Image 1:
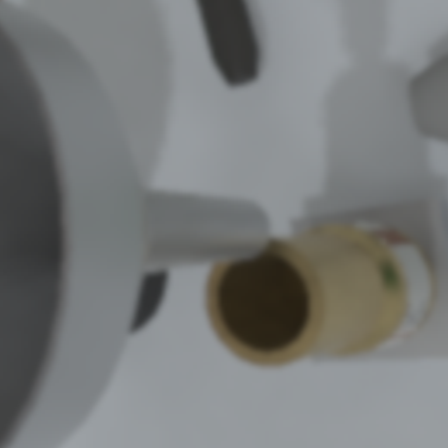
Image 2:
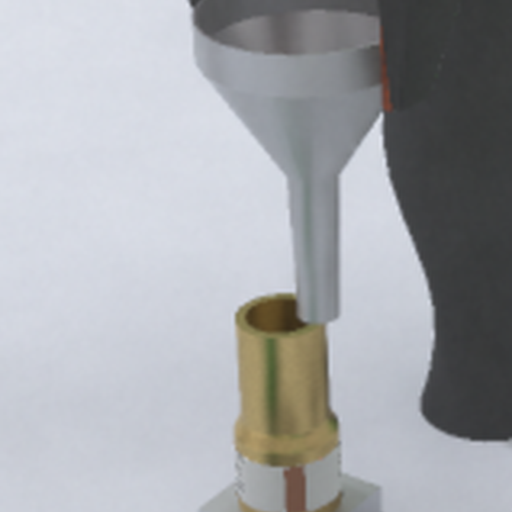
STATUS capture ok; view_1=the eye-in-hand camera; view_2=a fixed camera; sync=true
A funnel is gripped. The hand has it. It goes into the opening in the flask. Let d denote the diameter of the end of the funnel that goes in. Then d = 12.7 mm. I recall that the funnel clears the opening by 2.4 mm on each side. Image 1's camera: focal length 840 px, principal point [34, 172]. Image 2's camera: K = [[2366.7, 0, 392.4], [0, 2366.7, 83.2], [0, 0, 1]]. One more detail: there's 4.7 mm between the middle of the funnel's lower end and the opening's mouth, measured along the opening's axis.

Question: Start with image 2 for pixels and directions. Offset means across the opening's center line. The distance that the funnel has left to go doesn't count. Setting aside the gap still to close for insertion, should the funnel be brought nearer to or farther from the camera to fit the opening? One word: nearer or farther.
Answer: farther
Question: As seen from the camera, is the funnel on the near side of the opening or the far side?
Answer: near
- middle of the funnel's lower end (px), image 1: [242, 228]
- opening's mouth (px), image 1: [261, 301]
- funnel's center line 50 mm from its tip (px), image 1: [53, 232]
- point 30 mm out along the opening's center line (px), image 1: [167, 316]
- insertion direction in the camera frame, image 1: [0.66, 0.04, 0.75]
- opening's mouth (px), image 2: [280, 315]
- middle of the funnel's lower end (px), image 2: [319, 313]
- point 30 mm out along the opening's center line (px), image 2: [275, 205]
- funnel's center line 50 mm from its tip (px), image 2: [310, 124]
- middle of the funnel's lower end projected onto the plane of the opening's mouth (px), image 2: [320, 330]
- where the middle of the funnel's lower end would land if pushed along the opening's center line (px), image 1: [255, 228]
